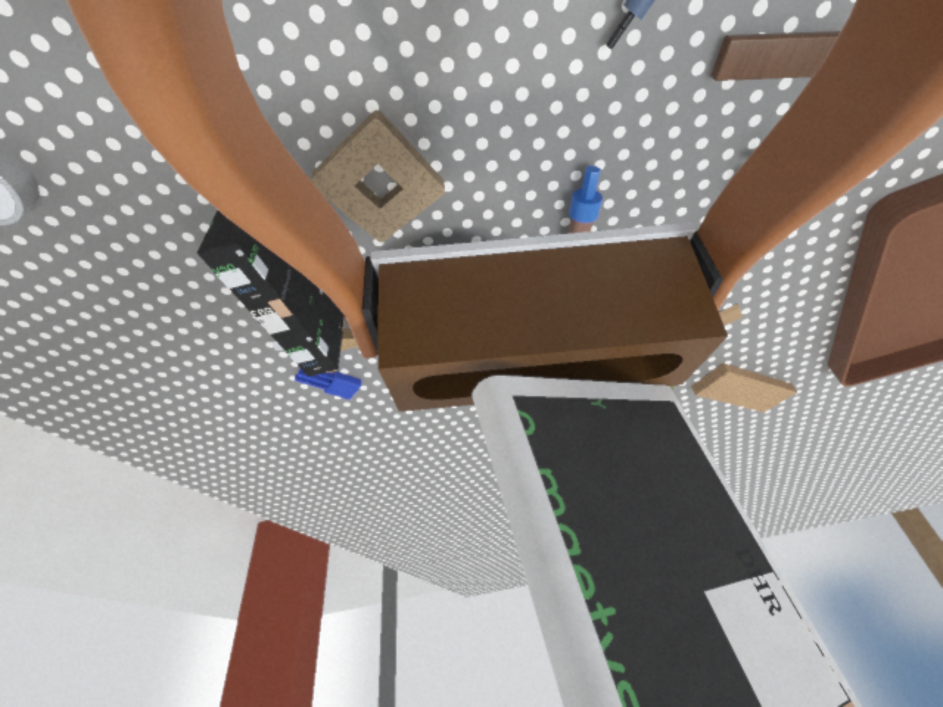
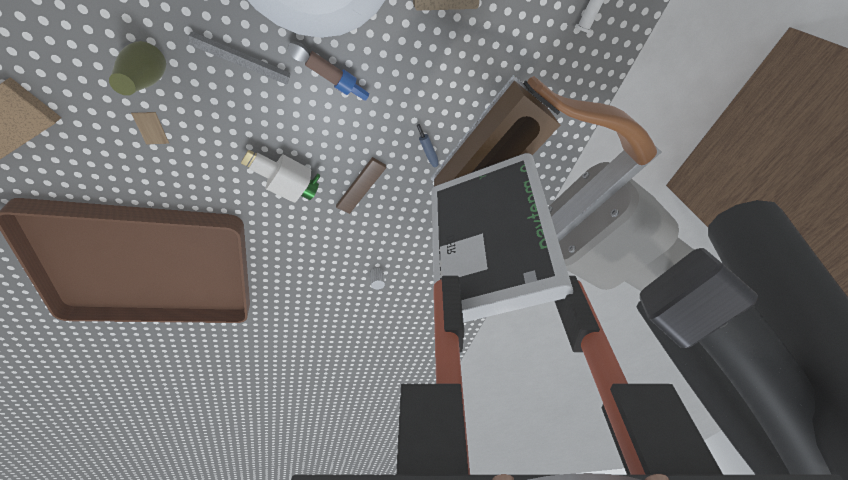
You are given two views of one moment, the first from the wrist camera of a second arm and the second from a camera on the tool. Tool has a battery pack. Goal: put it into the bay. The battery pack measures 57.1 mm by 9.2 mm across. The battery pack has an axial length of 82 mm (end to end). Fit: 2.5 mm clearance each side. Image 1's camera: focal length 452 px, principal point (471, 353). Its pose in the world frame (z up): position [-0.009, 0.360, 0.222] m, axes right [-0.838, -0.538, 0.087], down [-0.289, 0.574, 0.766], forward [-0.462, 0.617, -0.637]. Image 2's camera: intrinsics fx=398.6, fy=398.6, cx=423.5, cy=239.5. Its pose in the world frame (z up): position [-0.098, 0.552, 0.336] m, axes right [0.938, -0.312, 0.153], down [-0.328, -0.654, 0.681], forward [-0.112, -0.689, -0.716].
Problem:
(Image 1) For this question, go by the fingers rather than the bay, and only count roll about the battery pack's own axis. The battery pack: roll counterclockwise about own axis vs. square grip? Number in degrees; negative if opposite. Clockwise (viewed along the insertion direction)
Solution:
26

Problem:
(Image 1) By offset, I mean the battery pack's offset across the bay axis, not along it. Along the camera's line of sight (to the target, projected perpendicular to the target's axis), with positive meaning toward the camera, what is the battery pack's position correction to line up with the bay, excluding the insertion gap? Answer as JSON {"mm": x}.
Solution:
{"mm": 4.4}

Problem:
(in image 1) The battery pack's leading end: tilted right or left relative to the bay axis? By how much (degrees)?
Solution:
11° left

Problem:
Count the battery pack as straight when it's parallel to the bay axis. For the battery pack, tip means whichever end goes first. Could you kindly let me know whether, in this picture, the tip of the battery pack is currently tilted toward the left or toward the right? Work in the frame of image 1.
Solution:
The tip is tilted toward the left.

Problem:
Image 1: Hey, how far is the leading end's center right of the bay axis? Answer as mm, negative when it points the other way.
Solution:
7.1

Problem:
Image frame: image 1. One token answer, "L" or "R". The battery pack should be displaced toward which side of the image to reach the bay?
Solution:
L

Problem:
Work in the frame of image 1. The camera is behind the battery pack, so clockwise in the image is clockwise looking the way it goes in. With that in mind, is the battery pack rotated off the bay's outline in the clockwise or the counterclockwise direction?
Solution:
It's rotated off in the clockwise direction.

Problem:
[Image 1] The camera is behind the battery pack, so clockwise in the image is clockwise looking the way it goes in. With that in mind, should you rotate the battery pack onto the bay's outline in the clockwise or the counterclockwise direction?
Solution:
Rotate it in the counterclockwise direction.

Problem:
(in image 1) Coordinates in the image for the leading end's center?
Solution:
(581, 391)

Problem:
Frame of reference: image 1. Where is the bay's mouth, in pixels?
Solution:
(546, 377)

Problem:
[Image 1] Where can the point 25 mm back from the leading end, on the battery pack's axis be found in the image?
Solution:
(628, 494)

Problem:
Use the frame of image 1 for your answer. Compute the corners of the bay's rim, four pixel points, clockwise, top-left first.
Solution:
(408, 377), (691, 351), (668, 378), (417, 402)

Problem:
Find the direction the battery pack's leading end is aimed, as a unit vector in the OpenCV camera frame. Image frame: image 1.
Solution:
[-0.25, -0.78, 0.57]

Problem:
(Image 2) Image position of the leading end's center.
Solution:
(480, 176)

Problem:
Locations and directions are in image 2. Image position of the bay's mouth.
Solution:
(493, 165)

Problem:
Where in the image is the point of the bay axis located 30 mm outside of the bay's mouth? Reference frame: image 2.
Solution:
(501, 193)

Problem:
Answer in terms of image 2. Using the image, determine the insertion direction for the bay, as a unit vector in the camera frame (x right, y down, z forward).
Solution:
[0.01, -0.59, 0.81]

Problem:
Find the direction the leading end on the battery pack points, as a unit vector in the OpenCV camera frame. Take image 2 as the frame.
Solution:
[0.00, -0.75, 0.66]

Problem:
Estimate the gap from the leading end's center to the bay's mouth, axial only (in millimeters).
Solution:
3.1

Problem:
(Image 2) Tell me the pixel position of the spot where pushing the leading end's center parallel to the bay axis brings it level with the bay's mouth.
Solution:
(480, 173)

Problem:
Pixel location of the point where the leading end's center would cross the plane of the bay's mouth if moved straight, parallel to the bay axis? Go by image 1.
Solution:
(578, 379)
